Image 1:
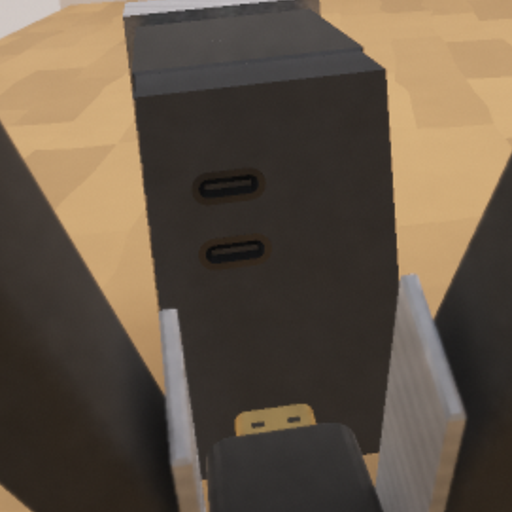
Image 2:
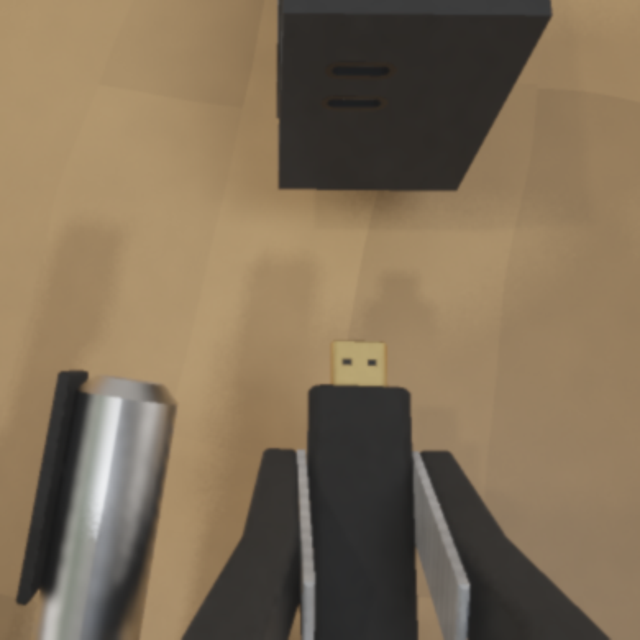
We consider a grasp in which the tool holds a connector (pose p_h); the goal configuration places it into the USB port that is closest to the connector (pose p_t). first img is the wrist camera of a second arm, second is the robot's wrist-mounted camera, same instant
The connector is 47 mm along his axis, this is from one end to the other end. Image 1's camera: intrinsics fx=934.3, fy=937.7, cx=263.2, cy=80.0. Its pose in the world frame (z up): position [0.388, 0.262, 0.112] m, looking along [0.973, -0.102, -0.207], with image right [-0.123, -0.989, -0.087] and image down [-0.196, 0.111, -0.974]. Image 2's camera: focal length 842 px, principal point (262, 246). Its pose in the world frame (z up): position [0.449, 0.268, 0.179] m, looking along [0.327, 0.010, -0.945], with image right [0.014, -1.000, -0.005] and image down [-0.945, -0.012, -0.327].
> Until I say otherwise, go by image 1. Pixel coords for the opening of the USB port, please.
(235, 251)

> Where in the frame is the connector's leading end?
(273, 417)

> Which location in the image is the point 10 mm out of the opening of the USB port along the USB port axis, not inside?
(242, 279)

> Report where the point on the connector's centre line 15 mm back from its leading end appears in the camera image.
(291, 499)

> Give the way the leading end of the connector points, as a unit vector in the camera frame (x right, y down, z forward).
[-0.09, -0.13, 0.99]

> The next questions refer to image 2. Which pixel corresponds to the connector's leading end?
(358, 342)

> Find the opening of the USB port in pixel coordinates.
(354, 103)

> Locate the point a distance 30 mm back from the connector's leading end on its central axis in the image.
(360, 558)

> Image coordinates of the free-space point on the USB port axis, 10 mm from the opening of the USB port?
(355, 160)

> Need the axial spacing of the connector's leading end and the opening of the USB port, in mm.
38.0 mm

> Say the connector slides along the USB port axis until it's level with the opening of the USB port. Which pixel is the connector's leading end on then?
(353, 113)

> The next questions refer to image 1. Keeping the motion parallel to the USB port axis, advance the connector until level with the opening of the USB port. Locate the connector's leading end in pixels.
(238, 273)

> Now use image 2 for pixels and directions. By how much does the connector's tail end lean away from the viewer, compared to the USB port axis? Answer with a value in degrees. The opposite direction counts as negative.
-4

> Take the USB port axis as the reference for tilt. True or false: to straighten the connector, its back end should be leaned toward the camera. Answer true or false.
false

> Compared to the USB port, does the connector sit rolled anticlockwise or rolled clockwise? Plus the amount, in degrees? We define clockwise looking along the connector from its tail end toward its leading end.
Anticlockwise, 1°

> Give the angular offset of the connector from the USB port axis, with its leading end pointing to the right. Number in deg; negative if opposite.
+1

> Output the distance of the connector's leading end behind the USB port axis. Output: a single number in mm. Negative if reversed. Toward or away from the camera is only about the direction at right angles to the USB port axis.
+3.4

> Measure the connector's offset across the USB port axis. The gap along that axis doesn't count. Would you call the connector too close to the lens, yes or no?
No

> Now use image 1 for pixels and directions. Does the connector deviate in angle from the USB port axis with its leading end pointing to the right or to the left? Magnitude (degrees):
Right, 1°
